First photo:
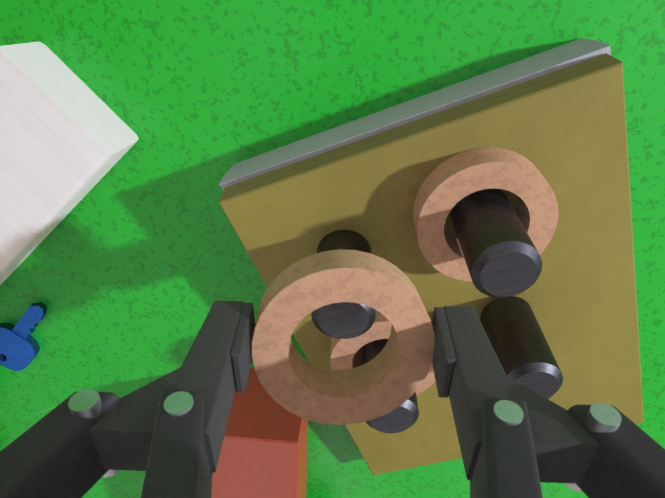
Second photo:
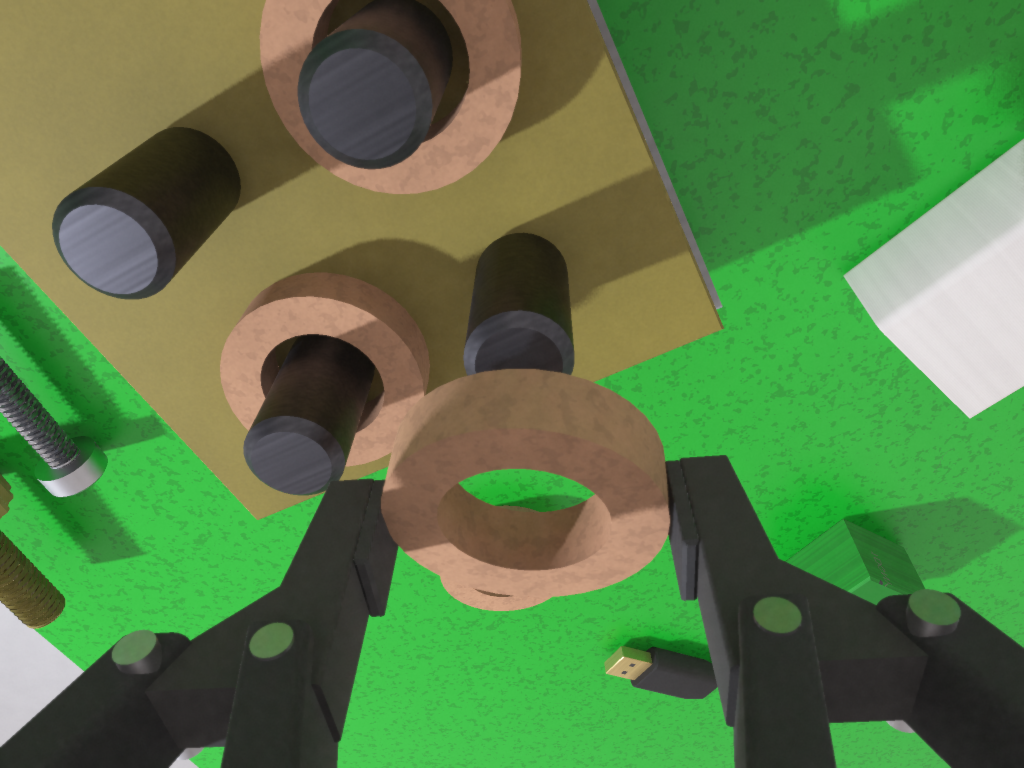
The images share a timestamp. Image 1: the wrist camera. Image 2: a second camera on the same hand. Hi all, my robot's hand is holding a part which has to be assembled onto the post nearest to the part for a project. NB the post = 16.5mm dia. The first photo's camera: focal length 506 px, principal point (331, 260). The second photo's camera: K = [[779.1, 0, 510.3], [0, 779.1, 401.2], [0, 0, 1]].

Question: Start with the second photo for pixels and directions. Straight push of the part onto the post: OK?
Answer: Not yet. Swing the part's back end 3 degrees right and 12 degrees to the near side, pivoting on its leading end. Shift the part 8.4 mm to the near side. Then slide it straight on.
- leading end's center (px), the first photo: (340, 327)
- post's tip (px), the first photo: (343, 319)
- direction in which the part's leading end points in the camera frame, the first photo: [-0.05, -0.38, 0.92]
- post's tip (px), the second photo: (518, 366)
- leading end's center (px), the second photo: (528, 464)
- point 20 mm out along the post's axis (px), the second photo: (516, 450)
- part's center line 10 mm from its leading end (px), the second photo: (523, 523)
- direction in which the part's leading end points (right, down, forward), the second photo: [0.08, -0.72, 0.69]
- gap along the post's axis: 12.3 mm
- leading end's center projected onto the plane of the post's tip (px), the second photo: (528, 413)
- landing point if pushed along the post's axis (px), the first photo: (341, 293)
